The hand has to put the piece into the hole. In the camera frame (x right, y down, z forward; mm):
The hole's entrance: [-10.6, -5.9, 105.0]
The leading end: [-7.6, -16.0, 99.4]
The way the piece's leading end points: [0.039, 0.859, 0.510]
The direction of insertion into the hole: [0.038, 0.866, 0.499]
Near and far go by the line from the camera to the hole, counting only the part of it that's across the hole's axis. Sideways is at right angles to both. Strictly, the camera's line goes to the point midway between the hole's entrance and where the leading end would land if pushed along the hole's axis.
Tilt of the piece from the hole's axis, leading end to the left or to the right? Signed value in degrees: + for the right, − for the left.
0
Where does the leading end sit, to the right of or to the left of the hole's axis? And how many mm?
Right, 3.5 mm
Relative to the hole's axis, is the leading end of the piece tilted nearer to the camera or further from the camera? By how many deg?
Further, 1°
